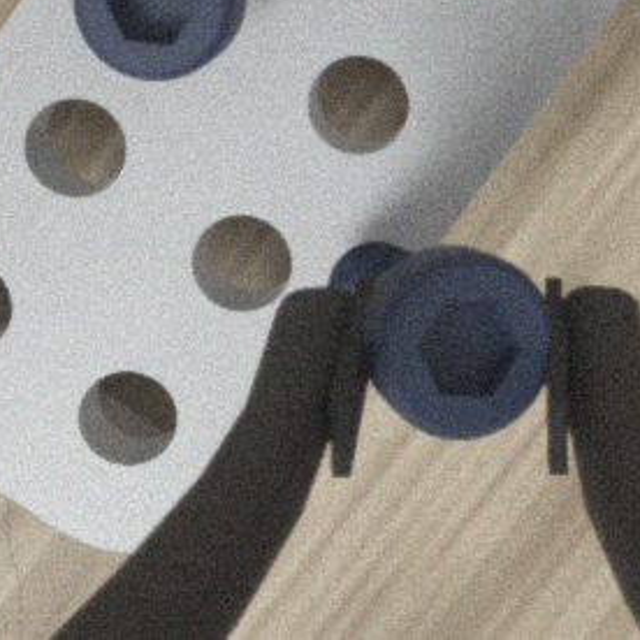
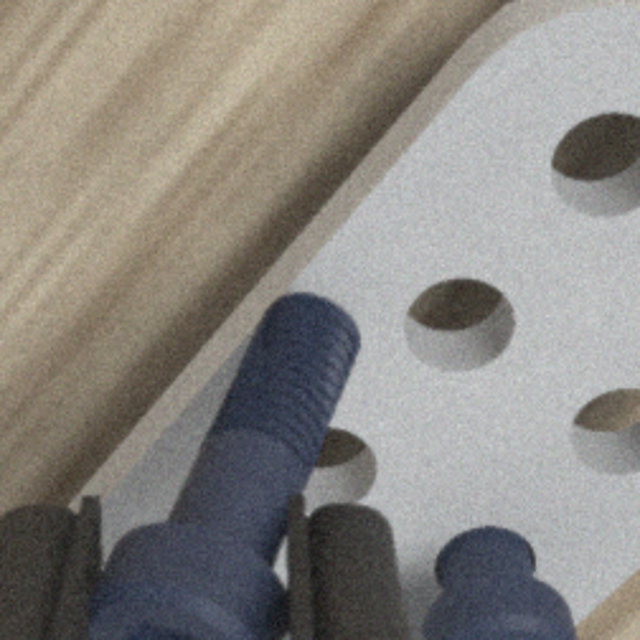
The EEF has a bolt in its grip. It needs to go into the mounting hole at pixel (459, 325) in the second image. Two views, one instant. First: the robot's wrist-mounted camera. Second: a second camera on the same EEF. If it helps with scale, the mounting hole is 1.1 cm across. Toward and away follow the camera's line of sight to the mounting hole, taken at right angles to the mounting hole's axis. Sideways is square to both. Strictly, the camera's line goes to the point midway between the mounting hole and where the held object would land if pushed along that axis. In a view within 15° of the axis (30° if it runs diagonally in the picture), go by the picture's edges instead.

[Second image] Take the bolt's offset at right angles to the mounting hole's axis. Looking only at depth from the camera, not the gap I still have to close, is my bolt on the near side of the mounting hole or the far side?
It's on the near side.
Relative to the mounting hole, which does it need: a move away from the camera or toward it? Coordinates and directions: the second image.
away
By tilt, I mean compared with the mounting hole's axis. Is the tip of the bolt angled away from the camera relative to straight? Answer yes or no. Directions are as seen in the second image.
no
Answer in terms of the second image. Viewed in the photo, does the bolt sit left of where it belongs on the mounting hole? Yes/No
Yes
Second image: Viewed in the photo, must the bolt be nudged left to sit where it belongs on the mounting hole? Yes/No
No
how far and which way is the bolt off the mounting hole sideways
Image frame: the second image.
14 mm left
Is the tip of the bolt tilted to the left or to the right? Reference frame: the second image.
The tip is tilted to the right.
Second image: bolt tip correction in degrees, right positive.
-19
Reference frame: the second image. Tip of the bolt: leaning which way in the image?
Right
